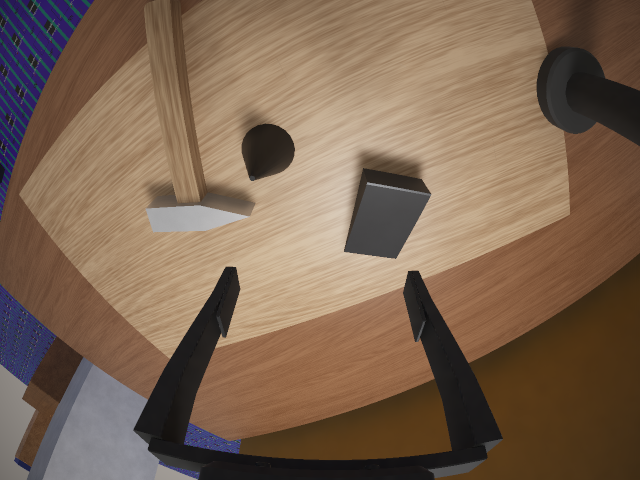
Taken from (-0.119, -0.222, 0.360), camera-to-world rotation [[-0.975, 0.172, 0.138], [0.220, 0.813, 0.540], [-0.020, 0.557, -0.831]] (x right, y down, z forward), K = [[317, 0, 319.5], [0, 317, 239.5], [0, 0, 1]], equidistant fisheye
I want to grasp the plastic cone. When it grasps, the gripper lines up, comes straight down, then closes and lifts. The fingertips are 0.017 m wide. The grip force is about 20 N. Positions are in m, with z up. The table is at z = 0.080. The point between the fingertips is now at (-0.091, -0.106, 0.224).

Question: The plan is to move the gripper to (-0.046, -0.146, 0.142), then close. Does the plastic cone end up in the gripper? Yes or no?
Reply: Yes

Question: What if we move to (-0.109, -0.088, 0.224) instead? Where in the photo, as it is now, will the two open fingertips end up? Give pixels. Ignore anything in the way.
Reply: (277, 296) and (434, 297)

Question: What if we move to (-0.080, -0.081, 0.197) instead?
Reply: (246, 281) and (384, 284)

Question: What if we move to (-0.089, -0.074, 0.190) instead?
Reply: (262, 280) and (396, 283)

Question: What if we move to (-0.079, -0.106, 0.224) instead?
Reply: (220, 280) and (385, 285)

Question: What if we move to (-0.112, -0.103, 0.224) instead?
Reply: (274, 276) and (440, 278)

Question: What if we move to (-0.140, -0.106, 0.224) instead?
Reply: (320, 265) and (482, 266)

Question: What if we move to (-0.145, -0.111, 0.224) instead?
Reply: (328, 256) and (491, 258)

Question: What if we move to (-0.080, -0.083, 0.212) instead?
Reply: (239, 293) and (386, 297)
